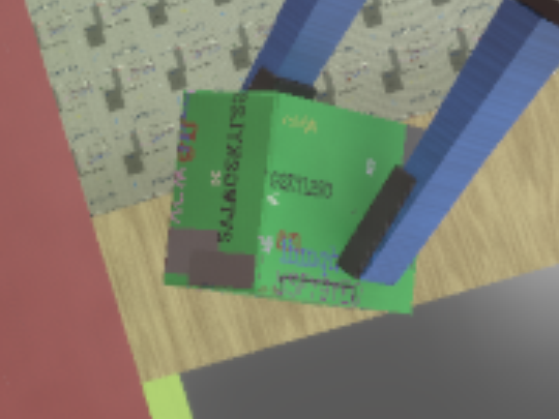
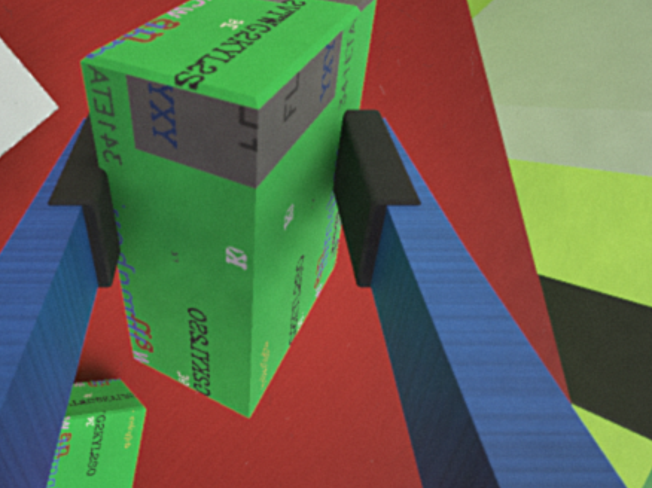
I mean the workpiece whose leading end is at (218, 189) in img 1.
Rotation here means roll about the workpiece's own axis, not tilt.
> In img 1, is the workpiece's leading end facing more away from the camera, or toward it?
toward
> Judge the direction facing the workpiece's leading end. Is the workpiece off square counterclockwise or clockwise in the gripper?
counterclockwise
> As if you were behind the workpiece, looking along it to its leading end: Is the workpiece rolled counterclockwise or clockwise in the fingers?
clockwise
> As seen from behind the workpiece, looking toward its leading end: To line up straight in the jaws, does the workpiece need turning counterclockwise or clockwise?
counterclockwise
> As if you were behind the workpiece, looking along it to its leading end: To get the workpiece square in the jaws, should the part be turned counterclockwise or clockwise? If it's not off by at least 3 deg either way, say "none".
counterclockwise
